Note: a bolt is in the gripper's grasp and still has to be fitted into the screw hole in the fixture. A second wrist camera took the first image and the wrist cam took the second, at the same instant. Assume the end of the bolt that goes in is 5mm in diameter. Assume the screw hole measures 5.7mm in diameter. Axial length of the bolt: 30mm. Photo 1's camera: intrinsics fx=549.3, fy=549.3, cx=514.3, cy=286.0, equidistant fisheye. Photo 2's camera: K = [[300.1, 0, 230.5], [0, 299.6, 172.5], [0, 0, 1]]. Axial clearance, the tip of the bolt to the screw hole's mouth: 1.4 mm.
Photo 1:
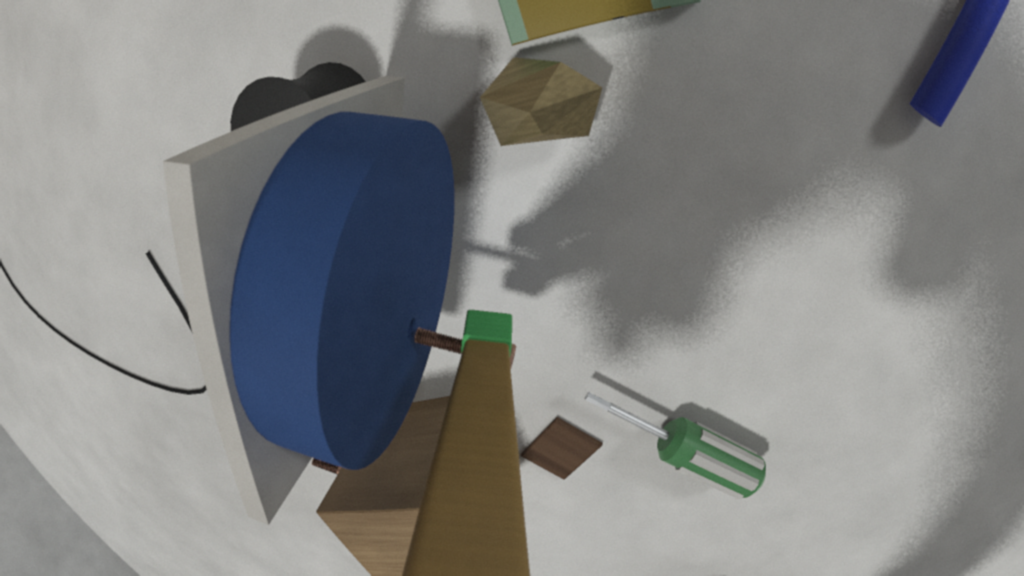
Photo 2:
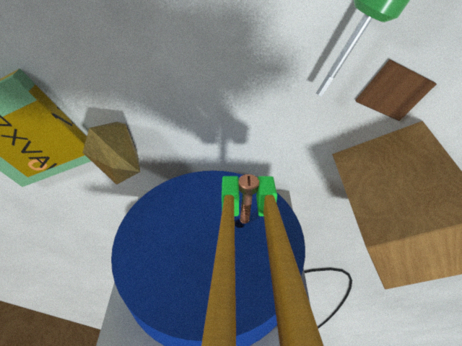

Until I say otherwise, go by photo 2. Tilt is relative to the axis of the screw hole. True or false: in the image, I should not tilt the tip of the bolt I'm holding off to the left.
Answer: True
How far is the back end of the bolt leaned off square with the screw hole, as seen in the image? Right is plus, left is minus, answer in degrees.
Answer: 2°
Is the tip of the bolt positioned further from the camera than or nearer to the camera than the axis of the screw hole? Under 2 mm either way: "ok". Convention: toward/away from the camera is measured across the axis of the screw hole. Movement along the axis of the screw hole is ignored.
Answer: ok
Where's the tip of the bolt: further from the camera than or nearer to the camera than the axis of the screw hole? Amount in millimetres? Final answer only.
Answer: further, 1.0 mm
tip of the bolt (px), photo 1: (417,334)
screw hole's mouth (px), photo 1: (411,329)
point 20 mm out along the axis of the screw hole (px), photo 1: (475,343)
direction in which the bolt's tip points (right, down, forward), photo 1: [-0.97, -0.23, 0.10]
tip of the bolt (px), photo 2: (244,219)
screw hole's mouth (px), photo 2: (240,222)
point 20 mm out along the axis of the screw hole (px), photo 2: (241,198)
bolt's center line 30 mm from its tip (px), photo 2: (248,181)
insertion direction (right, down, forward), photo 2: [0.00, 0.71, 0.71]
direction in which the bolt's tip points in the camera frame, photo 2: [-0.03, 0.70, 0.71]
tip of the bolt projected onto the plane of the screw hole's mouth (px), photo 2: (244,221)
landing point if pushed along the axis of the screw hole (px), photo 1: (412,333)
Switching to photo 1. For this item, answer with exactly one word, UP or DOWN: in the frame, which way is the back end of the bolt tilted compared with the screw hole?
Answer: DOWN
